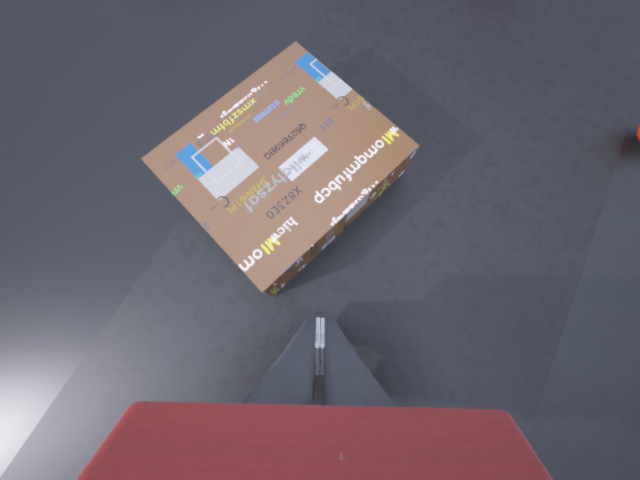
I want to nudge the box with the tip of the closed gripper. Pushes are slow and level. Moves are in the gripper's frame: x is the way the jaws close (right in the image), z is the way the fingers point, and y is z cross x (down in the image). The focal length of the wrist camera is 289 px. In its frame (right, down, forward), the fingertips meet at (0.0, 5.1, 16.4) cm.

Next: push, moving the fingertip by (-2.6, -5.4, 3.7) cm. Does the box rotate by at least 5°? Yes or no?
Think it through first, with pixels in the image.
The push goes from (320, 330) to (281, 220).
In the image, it goes mostly up.
The center of mass is at (284, 166). Projected to the push's height, it's at (285, 171).
The push's line passes left of the center of mass.
Pushing up, left of the center of mass, turns it clockwise.
Answer: Yes
